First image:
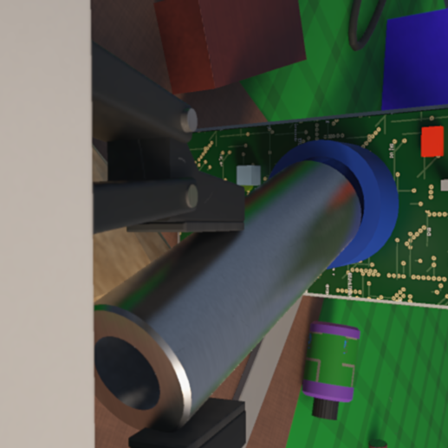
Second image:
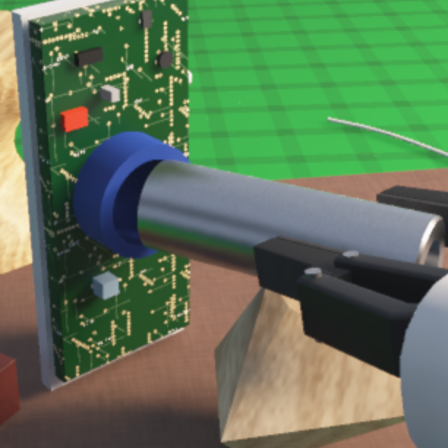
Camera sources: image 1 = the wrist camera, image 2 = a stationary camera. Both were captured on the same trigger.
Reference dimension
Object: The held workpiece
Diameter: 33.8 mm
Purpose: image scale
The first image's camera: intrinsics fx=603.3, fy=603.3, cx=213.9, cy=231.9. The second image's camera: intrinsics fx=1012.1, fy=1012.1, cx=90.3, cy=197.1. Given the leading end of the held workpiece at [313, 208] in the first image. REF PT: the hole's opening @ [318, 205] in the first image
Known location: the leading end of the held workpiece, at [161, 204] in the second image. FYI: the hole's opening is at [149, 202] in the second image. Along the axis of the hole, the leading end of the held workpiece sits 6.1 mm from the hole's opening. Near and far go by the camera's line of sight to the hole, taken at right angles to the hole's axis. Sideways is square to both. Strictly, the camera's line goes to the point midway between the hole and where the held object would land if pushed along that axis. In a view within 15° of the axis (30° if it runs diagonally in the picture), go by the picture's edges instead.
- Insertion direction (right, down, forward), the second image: [-0.58, -0.33, 0.74]
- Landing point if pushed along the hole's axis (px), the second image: [150, 198]
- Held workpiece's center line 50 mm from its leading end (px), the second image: [287, 234]
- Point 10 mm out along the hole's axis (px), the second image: [166, 211]
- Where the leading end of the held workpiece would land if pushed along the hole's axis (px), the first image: [321, 207]
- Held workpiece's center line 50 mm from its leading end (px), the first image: [238, 274]
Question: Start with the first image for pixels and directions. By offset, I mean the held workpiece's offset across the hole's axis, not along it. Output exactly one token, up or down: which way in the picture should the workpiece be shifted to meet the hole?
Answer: up
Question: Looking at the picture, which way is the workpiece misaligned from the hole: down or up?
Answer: Down
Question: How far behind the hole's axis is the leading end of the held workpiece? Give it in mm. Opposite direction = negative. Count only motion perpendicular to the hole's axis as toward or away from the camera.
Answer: -1
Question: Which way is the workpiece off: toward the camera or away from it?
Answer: Toward the camera, 1 mm.
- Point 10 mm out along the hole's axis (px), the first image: [304, 205]
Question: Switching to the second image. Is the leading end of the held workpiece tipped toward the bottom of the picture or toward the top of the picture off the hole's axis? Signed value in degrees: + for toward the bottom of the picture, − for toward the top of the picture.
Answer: 13.2
